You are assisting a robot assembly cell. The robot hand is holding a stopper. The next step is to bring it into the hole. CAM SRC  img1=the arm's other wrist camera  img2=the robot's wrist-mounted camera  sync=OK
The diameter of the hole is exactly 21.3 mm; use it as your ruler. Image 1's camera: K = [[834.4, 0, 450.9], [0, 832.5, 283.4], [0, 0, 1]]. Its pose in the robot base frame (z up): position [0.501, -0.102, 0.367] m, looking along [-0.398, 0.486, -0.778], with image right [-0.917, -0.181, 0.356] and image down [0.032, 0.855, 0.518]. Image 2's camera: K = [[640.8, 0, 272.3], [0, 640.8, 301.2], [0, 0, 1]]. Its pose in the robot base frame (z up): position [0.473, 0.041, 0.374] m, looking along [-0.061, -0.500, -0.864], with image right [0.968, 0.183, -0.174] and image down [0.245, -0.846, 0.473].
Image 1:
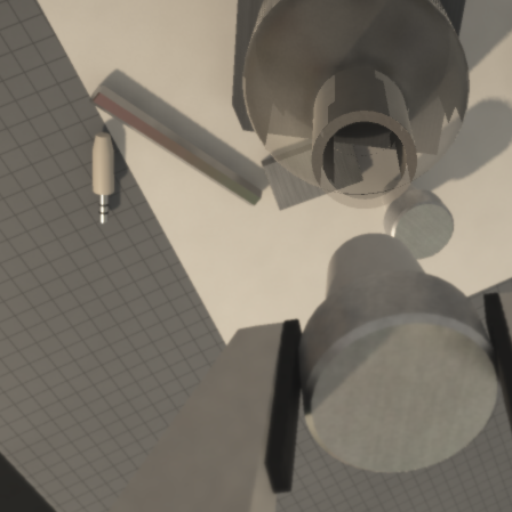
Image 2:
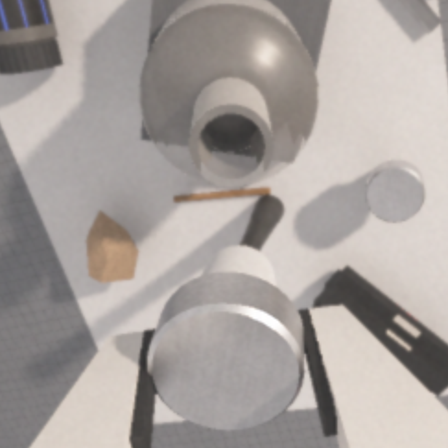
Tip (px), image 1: [371, 272]
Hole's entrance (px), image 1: [364, 161]
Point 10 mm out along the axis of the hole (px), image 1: [366, 177]
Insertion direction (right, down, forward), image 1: [-0.12, -0.51, 0.85]
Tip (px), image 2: [239, 276]
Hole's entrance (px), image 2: [231, 147]
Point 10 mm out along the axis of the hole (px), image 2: [232, 157]
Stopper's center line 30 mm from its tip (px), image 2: [228, 352]
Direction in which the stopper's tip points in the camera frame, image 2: [0.02, -0.51, 0.86]
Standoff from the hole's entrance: 70.5 mm
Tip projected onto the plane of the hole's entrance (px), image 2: [235, 171]
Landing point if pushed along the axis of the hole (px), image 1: [359, 132]

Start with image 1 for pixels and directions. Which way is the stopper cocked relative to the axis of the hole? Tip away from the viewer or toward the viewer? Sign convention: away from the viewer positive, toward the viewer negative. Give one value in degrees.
-1

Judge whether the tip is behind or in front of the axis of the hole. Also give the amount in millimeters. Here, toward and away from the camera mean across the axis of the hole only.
In front, 7.9 mm

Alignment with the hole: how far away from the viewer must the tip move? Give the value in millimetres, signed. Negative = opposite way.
7.9

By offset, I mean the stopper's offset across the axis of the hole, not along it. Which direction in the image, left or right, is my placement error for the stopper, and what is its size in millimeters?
Left, 0.6 mm

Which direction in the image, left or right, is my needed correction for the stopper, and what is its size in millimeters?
Right, 0.6 mm

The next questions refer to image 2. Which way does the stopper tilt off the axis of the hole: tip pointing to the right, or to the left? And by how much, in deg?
Right, 5°
